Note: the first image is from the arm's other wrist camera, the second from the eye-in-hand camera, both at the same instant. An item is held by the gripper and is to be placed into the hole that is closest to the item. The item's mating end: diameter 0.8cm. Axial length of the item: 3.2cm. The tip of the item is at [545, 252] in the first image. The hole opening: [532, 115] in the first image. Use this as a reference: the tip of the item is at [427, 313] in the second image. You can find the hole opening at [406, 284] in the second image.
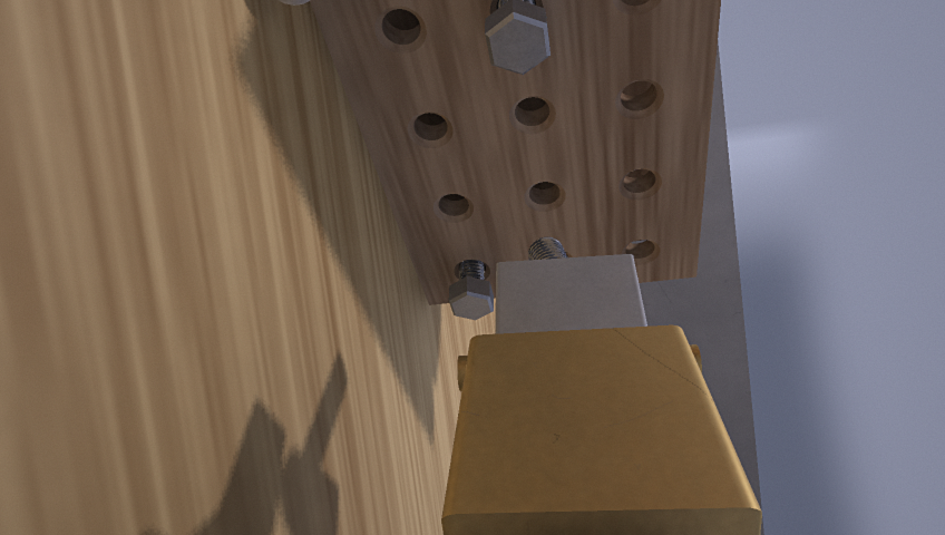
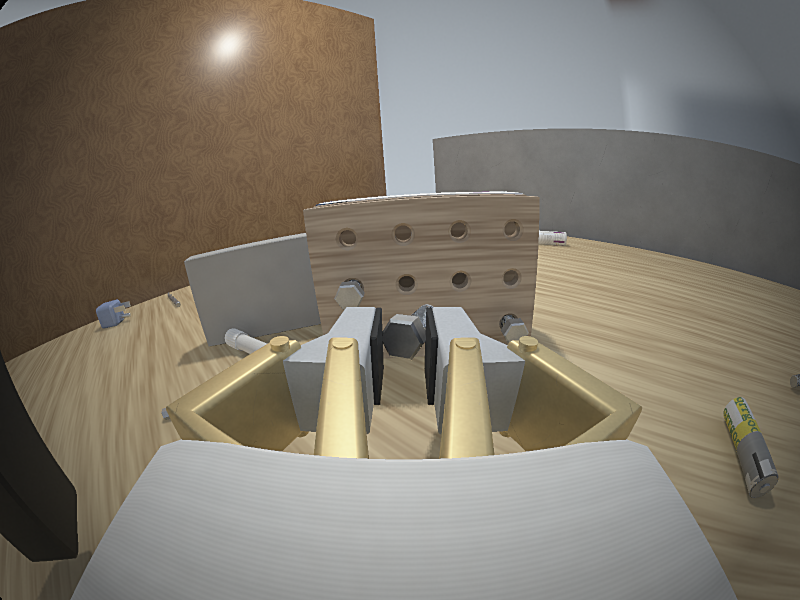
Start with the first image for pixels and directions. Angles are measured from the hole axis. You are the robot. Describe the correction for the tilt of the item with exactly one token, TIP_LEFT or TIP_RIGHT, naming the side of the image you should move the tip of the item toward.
TIP_RIGHT

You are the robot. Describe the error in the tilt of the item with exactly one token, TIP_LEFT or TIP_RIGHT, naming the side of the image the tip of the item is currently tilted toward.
TIP_LEFT

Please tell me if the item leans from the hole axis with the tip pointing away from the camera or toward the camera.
Away

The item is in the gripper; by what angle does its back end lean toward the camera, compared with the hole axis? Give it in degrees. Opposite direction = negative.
19.3

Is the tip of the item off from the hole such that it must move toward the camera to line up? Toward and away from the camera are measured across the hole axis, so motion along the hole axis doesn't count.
Yes

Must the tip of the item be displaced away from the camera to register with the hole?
No
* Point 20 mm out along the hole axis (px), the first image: [536, 168]
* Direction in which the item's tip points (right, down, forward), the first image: [-0.08, -0.48, 0.87]
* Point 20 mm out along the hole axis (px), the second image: [406, 298]
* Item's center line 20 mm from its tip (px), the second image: [412, 328]
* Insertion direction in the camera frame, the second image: [0.00, -0.38, 0.93]
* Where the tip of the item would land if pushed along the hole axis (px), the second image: [422, 283]
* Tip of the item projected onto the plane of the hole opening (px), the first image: [537, 141]
